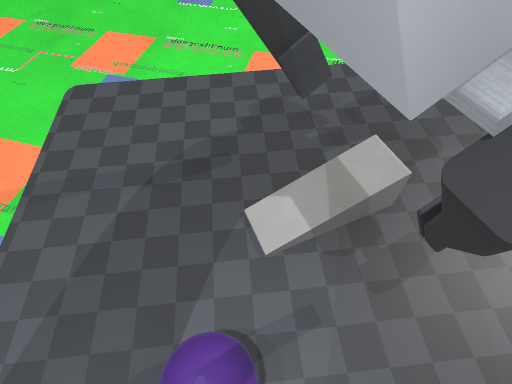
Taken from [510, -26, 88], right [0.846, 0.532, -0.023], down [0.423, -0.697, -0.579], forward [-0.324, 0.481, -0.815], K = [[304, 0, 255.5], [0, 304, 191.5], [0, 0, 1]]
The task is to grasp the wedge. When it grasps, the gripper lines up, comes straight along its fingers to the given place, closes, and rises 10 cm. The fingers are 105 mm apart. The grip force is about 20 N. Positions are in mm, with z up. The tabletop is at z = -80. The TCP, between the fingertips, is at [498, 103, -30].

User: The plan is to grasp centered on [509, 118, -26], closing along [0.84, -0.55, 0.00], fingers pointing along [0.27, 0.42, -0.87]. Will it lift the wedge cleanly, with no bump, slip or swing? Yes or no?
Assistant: No
